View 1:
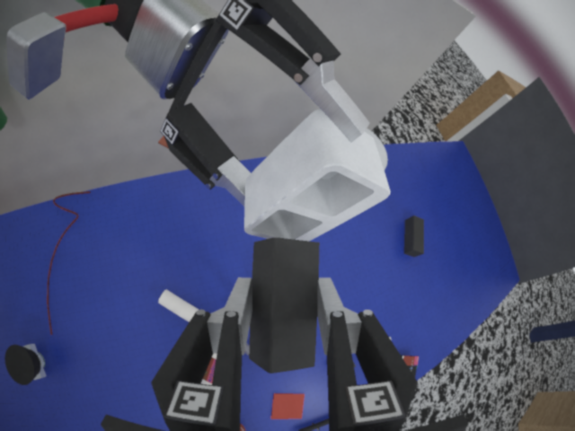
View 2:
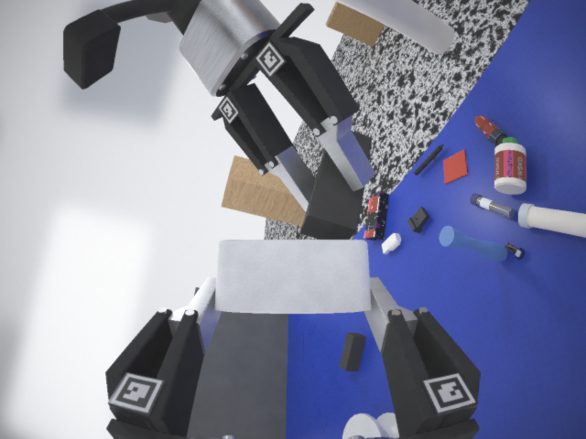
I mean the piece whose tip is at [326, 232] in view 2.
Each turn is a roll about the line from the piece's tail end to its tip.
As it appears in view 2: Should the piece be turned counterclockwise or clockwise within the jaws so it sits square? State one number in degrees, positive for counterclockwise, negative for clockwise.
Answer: -29
